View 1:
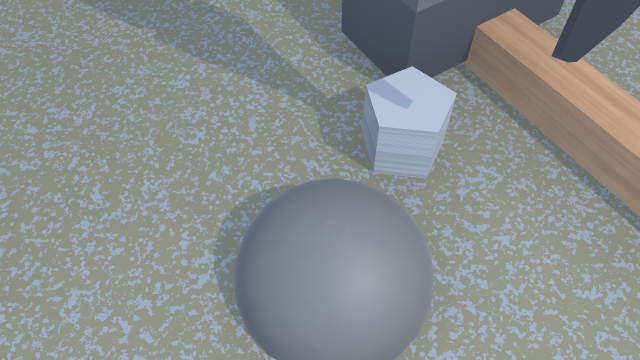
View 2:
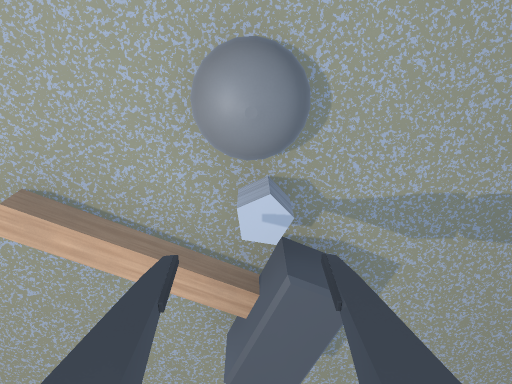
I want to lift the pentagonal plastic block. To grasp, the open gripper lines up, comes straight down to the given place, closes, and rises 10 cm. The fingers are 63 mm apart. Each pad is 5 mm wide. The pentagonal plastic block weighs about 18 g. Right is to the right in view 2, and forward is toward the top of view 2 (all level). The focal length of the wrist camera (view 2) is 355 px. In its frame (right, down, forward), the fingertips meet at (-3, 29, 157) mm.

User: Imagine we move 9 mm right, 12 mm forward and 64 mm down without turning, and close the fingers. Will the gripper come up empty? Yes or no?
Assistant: Yes
